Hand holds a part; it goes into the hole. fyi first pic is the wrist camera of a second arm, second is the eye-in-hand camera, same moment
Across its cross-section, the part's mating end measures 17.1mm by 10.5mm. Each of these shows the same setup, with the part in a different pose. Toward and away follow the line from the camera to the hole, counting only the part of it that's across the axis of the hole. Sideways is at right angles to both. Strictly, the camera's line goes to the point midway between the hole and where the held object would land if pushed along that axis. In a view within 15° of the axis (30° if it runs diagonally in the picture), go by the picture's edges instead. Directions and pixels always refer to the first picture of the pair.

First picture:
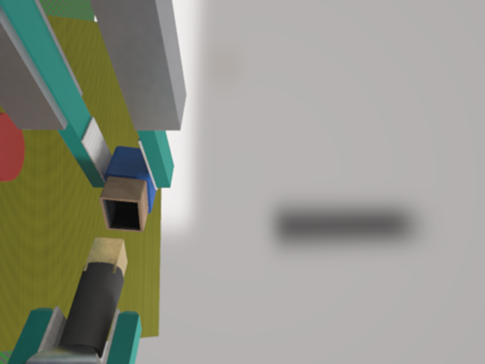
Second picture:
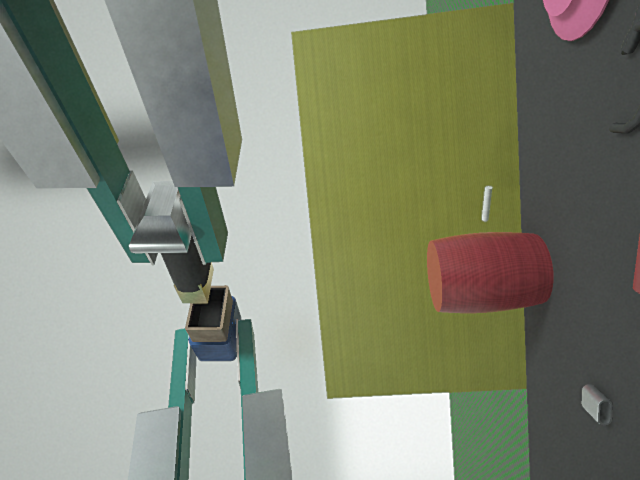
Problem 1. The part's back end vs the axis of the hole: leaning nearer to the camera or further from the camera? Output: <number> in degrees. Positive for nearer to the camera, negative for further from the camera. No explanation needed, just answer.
0.0

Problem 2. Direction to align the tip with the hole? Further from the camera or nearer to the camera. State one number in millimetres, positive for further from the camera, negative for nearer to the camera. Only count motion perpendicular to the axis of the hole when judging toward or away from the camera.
0.0

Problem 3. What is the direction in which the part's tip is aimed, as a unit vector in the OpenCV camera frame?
[-0.03, -0.72, 0.69]

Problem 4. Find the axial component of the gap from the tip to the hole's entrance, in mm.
16.9

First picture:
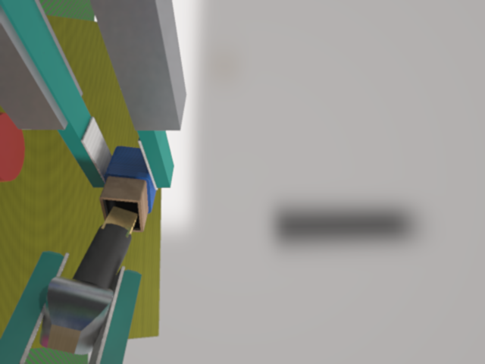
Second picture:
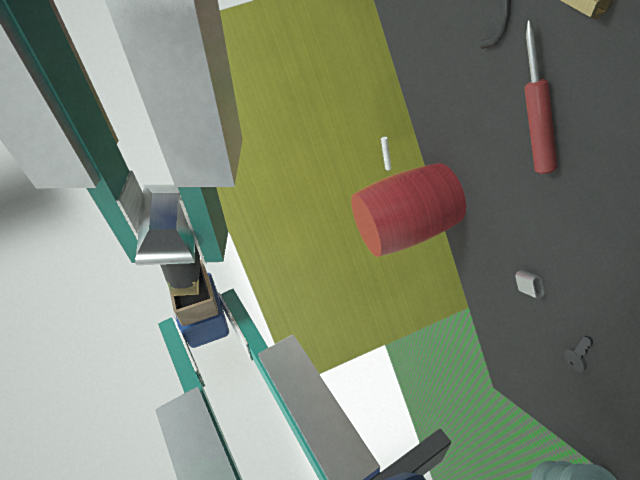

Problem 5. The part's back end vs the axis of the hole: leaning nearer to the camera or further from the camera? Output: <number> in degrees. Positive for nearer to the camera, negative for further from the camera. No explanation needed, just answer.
10.6

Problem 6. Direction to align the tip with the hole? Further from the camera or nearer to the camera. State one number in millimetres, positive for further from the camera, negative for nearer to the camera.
-2.4

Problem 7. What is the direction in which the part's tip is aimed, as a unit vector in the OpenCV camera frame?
[0.00, -0.55, 0.83]

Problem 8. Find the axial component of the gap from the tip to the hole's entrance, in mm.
2.2

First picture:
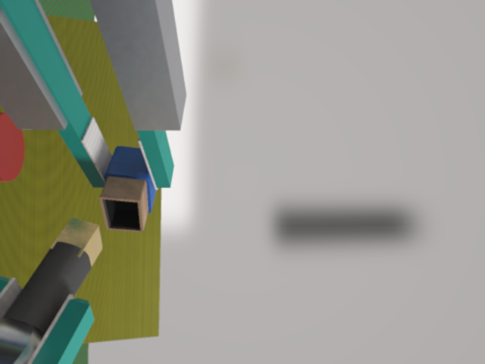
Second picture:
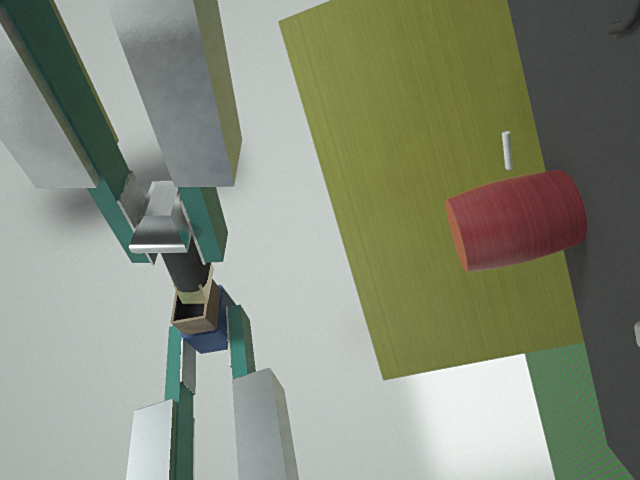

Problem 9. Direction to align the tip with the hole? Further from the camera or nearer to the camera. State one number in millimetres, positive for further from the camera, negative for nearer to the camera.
0.1

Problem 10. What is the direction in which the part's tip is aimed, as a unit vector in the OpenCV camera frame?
[0.18, -0.69, 0.70]

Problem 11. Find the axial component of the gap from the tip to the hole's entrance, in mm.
12.2
